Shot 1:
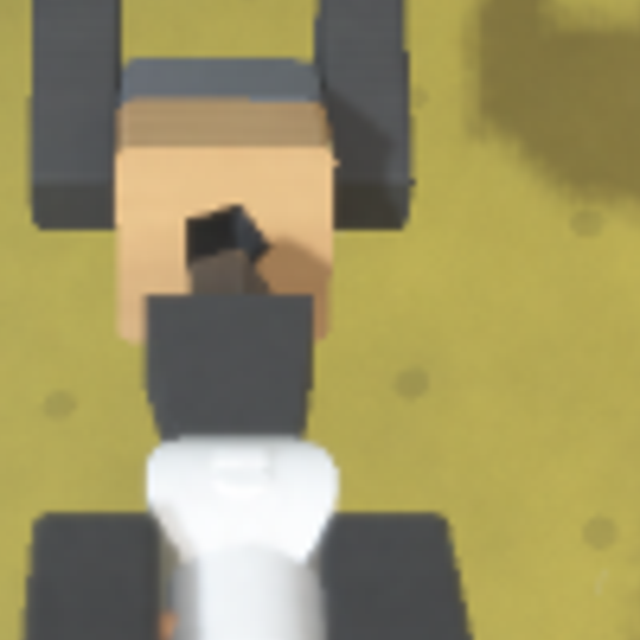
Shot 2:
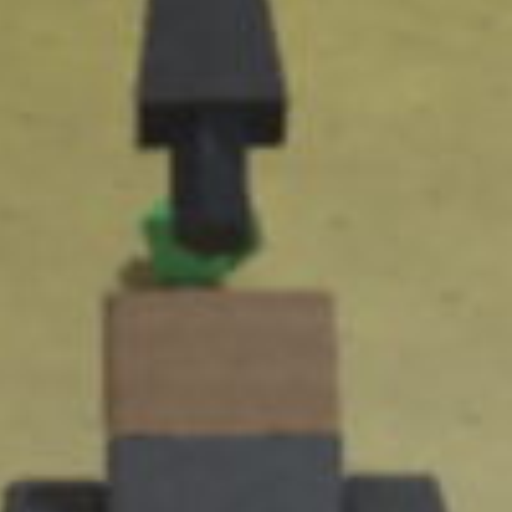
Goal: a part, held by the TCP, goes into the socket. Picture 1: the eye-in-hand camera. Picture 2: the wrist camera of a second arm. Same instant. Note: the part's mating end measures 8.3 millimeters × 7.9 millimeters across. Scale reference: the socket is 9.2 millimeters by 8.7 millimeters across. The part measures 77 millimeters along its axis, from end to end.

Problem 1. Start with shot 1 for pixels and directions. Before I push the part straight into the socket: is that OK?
Yes. It's lined up and straight, so push it straight in.
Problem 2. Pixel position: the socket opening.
[224, 245]
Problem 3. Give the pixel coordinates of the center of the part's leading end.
[226, 285]
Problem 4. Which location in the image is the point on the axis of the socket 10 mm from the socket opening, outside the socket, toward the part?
[226, 282]
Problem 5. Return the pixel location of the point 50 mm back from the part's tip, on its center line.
[239, 522]
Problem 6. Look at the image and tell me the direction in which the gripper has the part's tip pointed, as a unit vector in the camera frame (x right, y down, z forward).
[-0.01, -0.45, 0.89]
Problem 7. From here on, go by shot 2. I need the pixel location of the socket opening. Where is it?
[216, 338]
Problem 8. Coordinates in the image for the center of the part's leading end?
[214, 241]
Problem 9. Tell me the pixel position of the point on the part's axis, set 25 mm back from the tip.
[207, 34]
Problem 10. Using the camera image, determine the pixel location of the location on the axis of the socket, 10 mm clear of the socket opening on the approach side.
[214, 248]
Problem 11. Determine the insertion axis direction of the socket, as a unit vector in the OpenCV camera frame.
[0.02, 0.93, -0.38]
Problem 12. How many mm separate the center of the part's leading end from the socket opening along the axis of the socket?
10.8 mm
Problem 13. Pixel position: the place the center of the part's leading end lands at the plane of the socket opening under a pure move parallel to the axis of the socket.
[217, 339]
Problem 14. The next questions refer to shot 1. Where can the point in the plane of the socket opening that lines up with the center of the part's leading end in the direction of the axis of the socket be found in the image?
[223, 245]
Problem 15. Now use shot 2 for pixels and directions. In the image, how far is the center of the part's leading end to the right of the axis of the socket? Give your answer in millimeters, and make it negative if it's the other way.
0.1
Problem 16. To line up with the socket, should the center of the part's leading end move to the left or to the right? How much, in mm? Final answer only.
left, 0.1 mm
